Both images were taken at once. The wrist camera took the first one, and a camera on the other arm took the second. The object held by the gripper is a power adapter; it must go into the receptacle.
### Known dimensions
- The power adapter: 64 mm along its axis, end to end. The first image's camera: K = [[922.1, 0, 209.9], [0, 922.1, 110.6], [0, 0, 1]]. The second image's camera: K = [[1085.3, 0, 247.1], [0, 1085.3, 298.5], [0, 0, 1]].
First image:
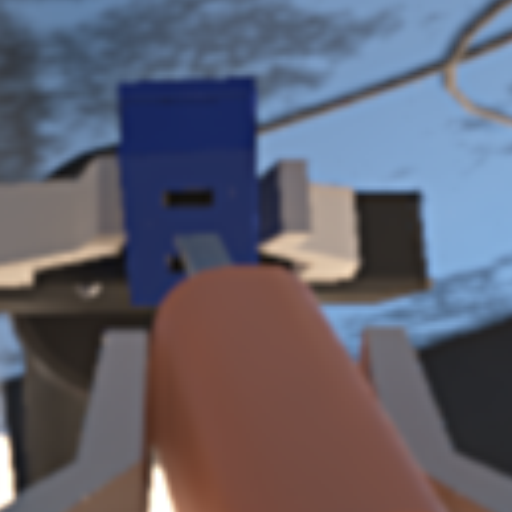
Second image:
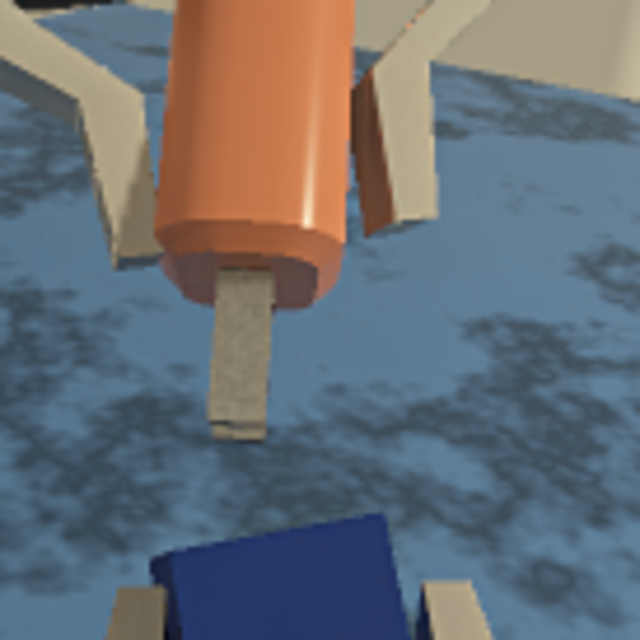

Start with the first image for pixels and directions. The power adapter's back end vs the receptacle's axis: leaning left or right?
right
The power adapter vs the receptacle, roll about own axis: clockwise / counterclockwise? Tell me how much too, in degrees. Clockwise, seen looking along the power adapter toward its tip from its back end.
clockwise, 10 degrees
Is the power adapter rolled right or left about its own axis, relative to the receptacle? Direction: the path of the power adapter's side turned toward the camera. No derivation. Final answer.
right
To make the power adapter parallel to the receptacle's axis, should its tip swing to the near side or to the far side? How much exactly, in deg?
near side, 1 degree
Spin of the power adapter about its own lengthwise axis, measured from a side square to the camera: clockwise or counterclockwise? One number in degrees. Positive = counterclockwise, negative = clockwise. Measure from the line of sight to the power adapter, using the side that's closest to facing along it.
-26
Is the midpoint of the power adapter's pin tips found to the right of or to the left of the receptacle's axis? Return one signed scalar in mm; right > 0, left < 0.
+0.1
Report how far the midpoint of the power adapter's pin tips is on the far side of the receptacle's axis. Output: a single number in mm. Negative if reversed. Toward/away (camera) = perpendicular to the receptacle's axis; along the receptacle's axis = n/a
0.0
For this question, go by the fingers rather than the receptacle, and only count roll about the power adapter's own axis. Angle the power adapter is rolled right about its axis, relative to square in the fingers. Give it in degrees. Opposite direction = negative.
+8
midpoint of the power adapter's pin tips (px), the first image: x=191, y=273
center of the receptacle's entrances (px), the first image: x=190, y=231
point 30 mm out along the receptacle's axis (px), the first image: x=189, y=352
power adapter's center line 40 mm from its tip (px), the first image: x=274, y=466
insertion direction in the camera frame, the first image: [-0.02, -0.43, 0.90]
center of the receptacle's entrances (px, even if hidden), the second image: x=254, y=537
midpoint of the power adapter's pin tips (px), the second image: x=237, y=434
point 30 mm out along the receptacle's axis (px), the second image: x=209, y=283
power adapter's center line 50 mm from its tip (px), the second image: x=264, y=43
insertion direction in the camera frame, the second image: [0.18, 0.96, -0.23]
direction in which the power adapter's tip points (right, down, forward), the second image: [-0.07, 0.96, -0.26]
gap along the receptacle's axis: 11.7 mm
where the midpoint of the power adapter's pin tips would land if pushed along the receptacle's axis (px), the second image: x=255, y=537
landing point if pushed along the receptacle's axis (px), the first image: x=191, y=231
